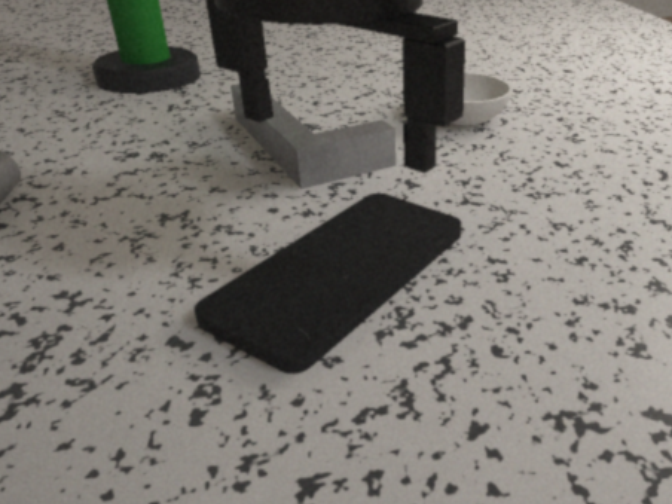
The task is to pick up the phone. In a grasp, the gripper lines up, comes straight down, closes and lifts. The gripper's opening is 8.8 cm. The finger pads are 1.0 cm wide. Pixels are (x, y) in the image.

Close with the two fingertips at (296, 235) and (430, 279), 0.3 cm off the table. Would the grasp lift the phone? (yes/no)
yes
